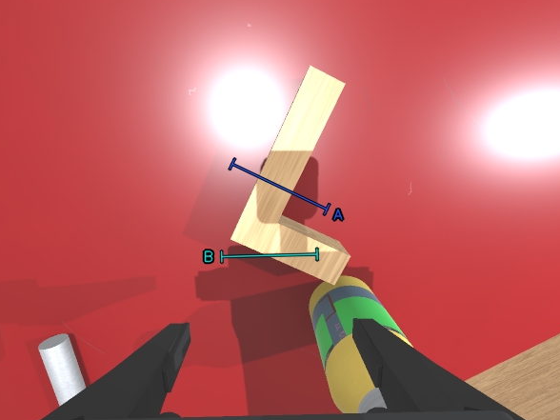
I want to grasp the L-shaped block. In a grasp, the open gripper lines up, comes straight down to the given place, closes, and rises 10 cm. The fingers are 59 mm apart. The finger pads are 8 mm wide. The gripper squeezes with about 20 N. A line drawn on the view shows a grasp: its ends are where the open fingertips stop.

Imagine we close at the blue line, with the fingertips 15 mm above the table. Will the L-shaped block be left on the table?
No
